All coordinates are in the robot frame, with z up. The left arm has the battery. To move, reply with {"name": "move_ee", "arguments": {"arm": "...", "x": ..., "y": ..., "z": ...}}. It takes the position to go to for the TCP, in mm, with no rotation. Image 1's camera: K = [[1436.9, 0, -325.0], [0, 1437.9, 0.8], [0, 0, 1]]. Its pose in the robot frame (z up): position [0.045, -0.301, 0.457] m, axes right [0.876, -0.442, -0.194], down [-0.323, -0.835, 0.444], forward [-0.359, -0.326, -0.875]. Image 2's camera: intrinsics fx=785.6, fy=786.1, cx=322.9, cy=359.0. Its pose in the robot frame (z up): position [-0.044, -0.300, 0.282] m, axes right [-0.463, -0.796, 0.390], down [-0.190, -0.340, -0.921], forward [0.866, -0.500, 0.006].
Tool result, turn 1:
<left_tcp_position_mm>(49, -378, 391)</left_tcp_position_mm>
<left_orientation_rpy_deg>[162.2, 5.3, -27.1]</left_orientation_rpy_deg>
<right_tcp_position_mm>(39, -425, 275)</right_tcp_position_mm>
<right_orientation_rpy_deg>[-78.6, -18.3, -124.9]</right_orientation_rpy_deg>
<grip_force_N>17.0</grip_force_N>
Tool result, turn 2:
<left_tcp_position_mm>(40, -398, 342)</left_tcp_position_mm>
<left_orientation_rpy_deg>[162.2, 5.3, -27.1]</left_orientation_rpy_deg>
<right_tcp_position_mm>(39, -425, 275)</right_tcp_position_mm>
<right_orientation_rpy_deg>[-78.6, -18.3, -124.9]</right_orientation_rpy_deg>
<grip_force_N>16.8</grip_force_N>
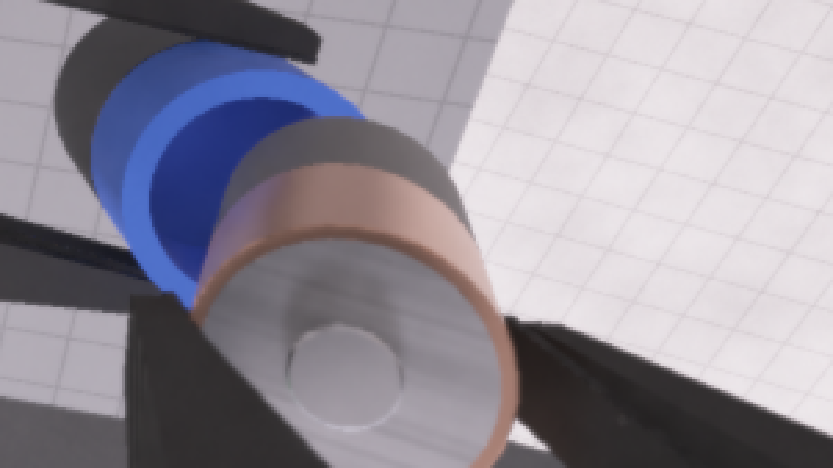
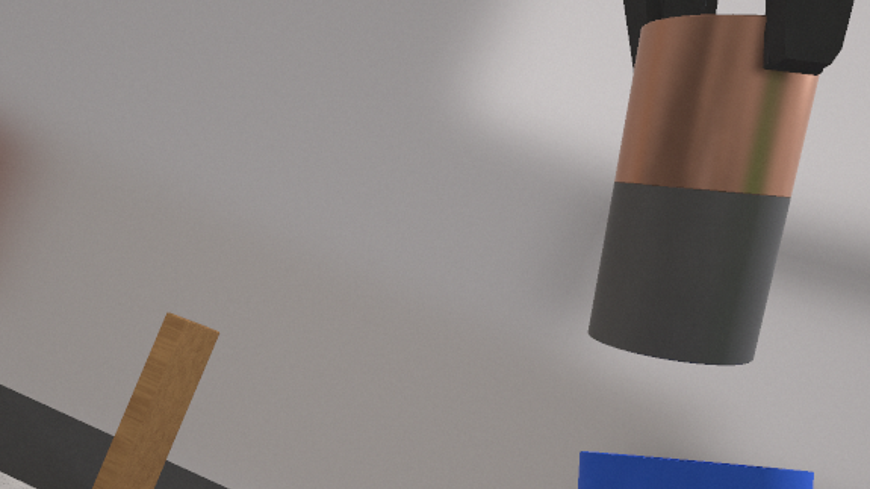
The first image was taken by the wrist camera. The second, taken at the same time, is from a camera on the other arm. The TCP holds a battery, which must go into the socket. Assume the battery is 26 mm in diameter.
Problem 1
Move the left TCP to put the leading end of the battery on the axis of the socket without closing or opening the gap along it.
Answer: {"name": "move_ee", "arguments": {"arm": "left", "x": 36, "y": -399, "z": 343}}
